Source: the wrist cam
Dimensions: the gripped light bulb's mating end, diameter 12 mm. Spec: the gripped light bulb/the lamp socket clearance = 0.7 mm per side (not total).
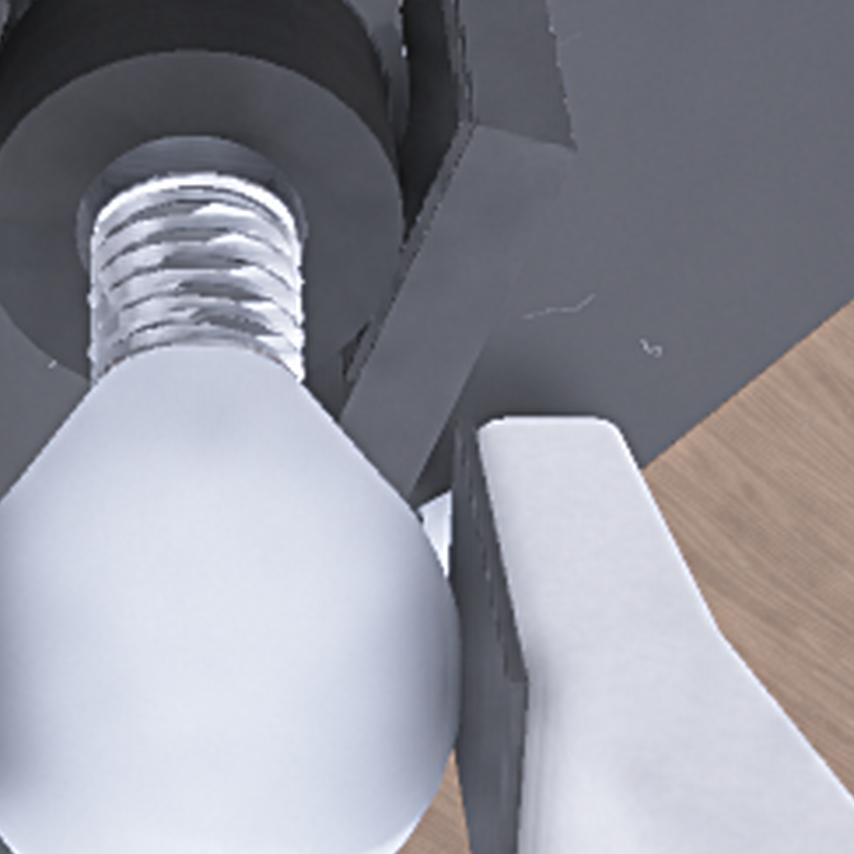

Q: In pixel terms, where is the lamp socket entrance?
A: (190, 232)

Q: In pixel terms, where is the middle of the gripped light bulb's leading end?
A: (194, 229)

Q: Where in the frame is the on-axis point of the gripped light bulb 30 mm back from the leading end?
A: (203, 711)

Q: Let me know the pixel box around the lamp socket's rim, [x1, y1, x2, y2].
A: [75, 136, 305, 325]

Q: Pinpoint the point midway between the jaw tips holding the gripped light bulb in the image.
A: (200, 550)

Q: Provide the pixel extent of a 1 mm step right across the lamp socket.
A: 17.1

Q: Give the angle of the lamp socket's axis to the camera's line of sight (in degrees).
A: 34.8°

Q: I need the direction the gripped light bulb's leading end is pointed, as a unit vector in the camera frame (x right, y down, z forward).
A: [0.00, -0.77, 0.64]

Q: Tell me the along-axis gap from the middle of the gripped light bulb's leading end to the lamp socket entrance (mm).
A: 3 mm

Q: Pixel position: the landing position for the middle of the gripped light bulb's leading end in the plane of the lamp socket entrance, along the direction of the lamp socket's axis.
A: (193, 199)

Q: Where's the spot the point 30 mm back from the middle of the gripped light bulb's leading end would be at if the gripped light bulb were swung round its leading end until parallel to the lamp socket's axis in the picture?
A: (203, 586)

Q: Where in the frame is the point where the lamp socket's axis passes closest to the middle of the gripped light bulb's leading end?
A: (191, 263)

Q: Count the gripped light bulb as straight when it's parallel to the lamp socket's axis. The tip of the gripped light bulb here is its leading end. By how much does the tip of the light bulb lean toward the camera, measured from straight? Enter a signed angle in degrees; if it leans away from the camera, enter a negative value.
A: 19.0°

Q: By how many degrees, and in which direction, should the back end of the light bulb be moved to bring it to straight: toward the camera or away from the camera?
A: 19.0°, toward the camera

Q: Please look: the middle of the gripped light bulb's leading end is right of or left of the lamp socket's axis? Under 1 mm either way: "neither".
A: neither

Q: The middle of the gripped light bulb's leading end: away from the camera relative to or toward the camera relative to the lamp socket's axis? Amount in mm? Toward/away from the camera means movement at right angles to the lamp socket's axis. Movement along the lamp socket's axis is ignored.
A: Toward, 2 mm

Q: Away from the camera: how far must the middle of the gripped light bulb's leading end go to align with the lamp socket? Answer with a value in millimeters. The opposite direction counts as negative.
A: +2
